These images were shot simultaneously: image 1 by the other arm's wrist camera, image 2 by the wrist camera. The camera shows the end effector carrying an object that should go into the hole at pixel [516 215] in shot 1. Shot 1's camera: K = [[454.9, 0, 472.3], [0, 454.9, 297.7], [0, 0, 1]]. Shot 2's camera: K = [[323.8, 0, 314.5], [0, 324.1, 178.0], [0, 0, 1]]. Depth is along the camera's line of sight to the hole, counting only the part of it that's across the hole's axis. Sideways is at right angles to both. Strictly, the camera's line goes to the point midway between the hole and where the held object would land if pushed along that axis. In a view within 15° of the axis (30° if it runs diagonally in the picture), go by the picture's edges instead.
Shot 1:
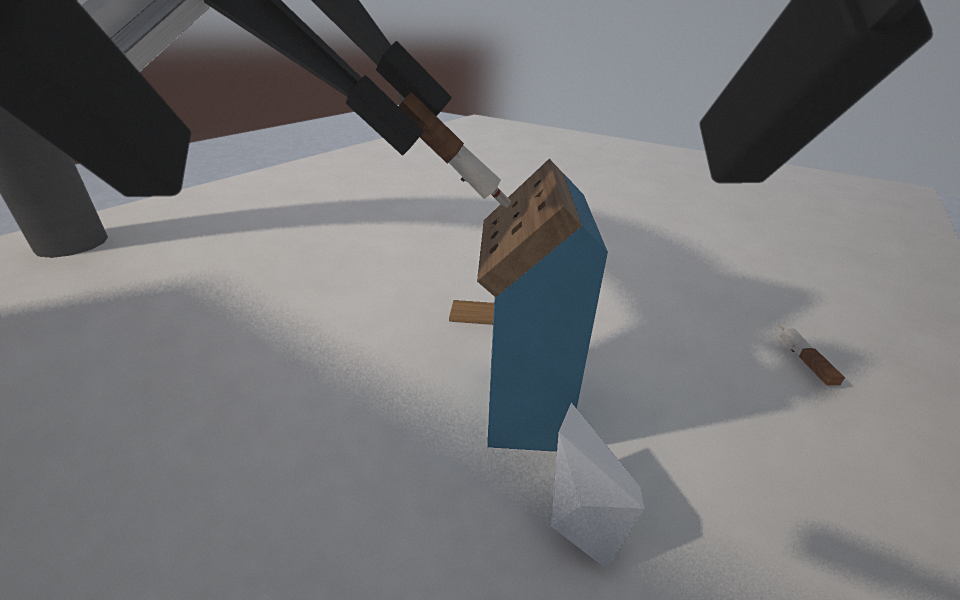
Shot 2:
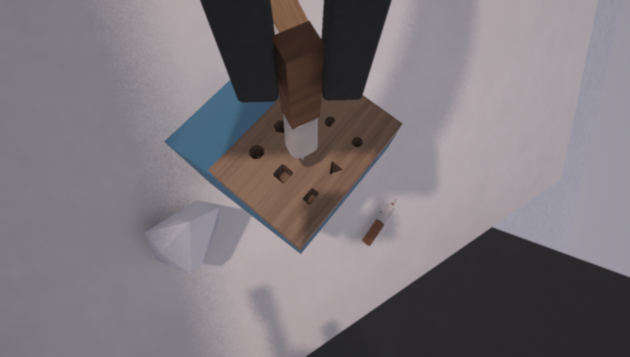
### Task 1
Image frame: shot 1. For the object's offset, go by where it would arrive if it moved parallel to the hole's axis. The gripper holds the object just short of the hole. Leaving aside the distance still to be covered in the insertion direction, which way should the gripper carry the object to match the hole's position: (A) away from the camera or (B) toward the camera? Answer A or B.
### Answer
A
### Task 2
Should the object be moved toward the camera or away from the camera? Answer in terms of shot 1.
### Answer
away from the camera
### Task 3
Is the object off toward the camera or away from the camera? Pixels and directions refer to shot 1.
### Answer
toward the camera
